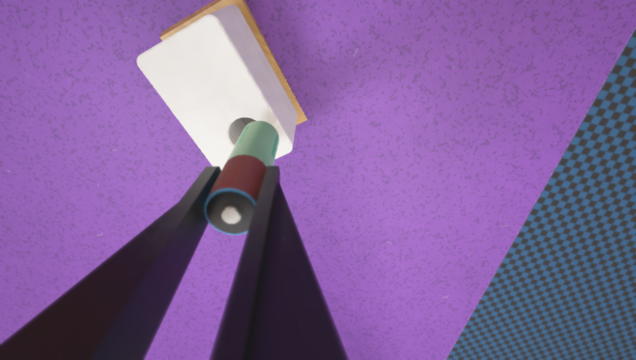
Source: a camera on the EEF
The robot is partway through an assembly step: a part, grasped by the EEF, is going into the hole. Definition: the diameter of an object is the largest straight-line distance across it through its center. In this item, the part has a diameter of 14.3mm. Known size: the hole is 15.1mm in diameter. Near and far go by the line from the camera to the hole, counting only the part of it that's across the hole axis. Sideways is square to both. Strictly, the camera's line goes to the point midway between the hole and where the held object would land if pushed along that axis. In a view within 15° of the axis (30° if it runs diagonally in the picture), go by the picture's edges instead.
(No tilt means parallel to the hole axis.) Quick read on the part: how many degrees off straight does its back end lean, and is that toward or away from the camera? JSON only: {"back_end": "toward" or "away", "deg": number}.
{"back_end": "toward", "deg": 2}
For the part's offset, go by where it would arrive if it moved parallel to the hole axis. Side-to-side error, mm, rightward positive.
5 mm
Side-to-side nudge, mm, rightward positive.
-5 mm
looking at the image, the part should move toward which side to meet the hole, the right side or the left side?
the left side
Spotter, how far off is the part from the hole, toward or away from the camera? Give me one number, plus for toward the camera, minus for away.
+7 mm
